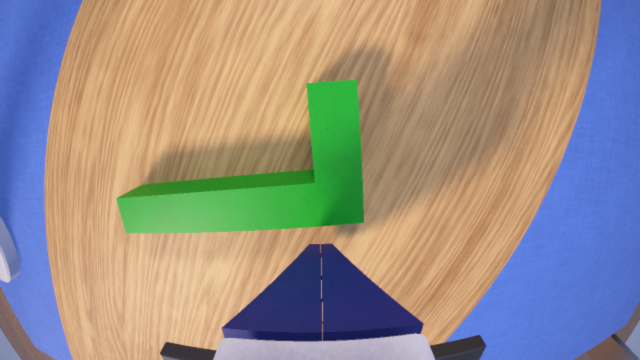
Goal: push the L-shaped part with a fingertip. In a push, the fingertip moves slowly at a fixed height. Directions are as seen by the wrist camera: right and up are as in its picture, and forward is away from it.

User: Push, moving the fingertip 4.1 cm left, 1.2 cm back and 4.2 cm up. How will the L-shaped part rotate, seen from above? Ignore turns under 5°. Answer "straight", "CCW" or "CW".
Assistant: straight
